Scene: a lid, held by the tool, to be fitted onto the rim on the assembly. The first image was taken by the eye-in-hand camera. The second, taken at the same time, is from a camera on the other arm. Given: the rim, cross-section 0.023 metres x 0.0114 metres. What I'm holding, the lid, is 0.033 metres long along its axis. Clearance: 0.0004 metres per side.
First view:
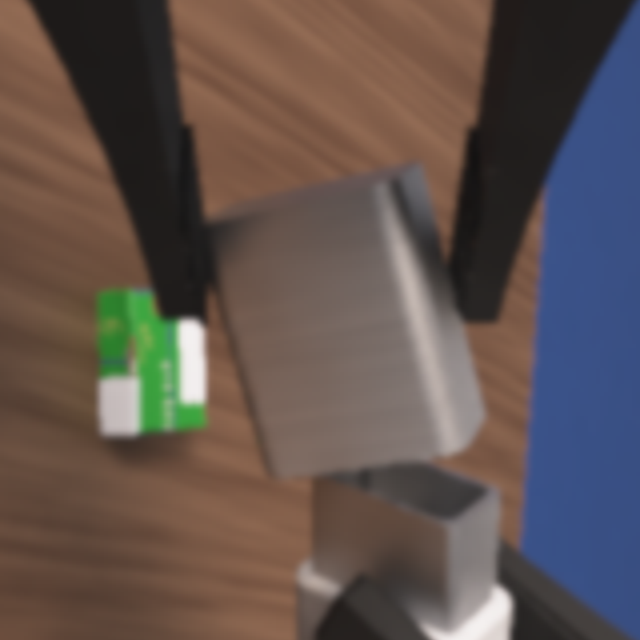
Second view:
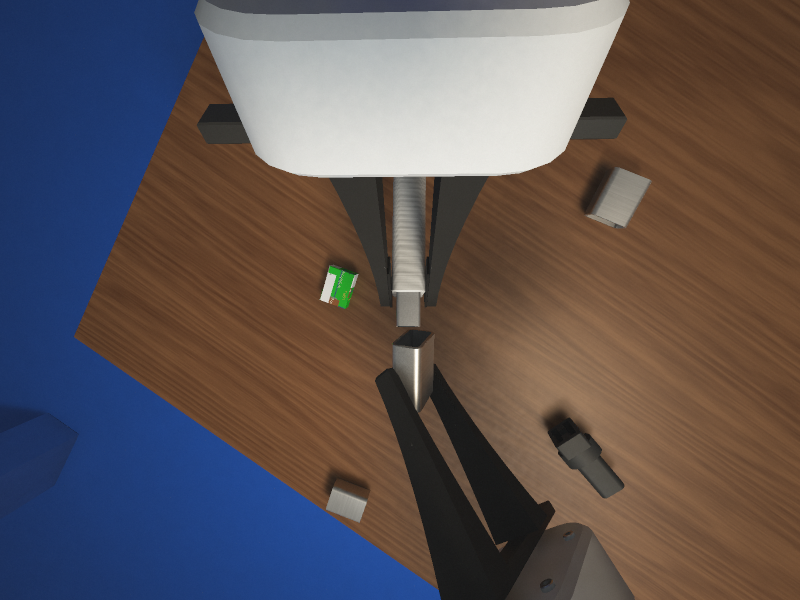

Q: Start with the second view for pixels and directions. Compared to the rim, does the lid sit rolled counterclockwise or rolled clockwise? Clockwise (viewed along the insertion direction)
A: Counterclockwise
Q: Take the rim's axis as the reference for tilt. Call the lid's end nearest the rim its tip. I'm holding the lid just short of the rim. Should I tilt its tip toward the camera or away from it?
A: Away from the camera.
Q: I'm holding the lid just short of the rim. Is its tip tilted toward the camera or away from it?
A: Toward the camera.
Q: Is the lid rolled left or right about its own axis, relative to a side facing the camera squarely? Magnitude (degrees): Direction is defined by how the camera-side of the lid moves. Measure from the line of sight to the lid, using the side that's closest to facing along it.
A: Left, 19°
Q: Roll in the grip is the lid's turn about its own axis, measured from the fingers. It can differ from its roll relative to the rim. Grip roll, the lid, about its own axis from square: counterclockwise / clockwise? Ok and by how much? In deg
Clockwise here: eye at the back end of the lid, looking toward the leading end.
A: Clockwise, 19°
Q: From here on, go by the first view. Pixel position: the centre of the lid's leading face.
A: (376, 446)
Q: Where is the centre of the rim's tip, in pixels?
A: (404, 479)
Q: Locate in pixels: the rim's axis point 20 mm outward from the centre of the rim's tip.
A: (409, 336)
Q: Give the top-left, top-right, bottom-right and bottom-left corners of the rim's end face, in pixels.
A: (306, 468), (358, 435), (506, 491), (456, 530)
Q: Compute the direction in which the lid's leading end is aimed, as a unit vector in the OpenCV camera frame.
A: [0.26, 0.95, 0.19]
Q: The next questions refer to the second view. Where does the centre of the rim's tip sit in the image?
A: (407, 326)
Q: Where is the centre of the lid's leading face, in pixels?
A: (414, 337)
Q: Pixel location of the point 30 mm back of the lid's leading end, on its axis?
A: (413, 392)
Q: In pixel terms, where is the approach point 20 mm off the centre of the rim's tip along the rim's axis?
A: (407, 367)
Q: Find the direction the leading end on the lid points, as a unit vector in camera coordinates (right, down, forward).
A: [0.00, -0.97, -0.23]
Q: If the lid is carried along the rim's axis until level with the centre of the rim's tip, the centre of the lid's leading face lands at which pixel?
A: (414, 326)
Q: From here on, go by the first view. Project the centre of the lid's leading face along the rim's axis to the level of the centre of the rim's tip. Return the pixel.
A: (375, 484)
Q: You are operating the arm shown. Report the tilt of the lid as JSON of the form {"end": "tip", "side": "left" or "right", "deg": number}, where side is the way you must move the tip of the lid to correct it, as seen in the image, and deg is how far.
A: {"end": "tip", "side": "left", "deg": 16}
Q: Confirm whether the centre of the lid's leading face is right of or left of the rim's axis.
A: Left
